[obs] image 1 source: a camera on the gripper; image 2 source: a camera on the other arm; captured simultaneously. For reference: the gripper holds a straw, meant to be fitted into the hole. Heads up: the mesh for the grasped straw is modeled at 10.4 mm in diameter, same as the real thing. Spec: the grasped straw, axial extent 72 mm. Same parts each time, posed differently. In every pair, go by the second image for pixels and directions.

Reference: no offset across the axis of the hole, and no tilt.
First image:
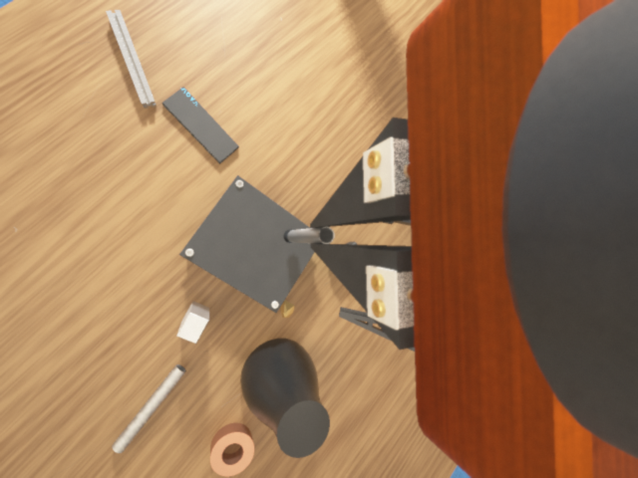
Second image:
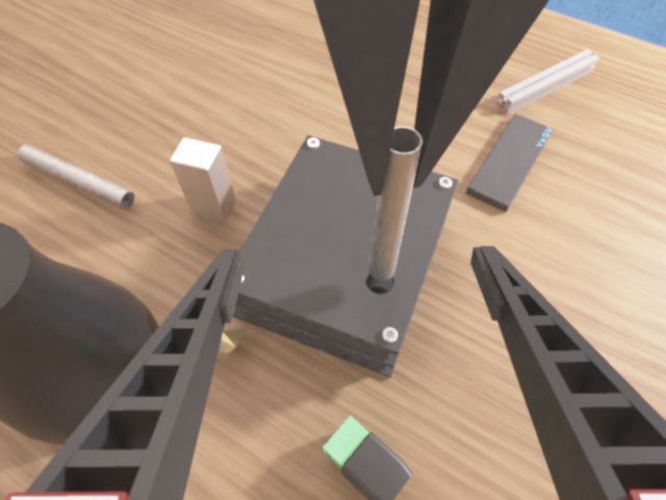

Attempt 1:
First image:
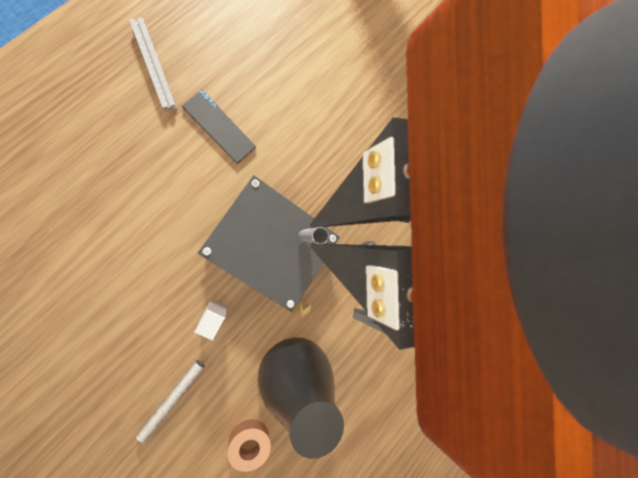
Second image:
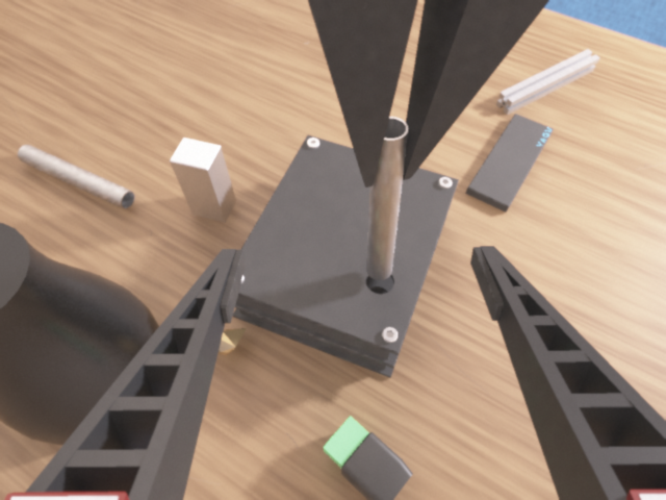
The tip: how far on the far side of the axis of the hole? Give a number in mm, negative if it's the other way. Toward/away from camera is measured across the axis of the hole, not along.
2.2

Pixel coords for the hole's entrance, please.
(380, 281)

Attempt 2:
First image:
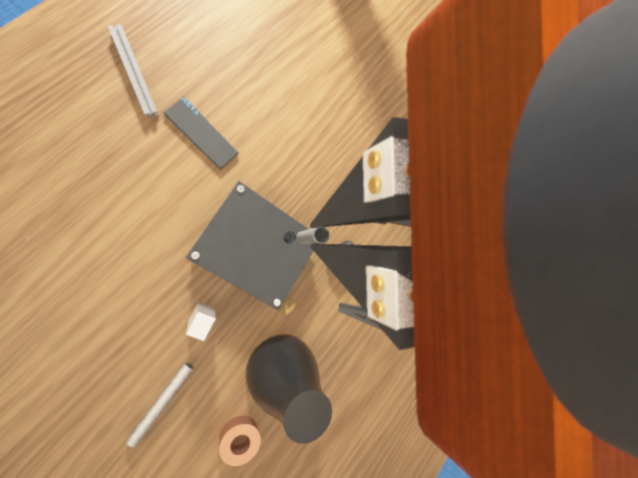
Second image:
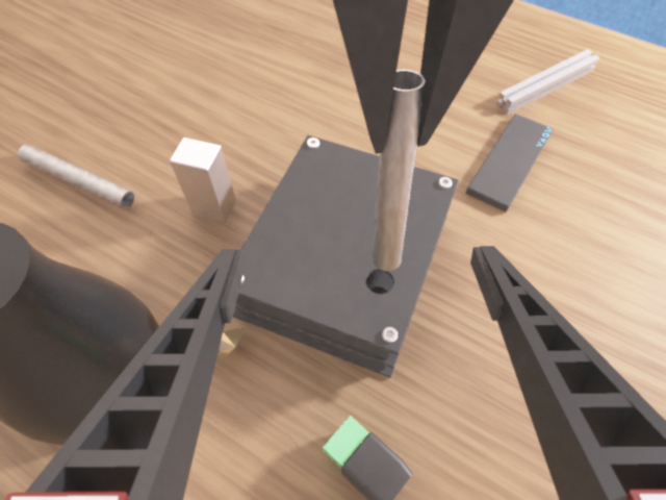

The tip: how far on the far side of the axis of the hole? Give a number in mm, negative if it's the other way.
-3.7

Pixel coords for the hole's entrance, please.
(380, 281)
